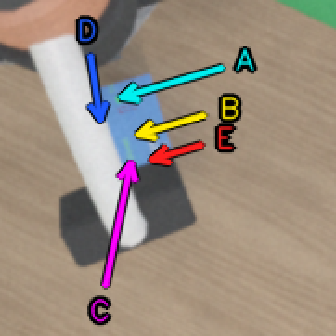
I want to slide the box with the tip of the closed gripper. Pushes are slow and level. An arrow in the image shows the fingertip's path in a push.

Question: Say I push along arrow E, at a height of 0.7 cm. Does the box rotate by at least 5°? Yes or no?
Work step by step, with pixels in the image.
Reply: The push goes from [201, 144] to [152, 159].
In the image, it goes mostly left.
The center of mass is at [137, 134].
The push's line passes below the center of mass.
Pushing left, below the center of mass, turns it clockwise.
Answer: Yes
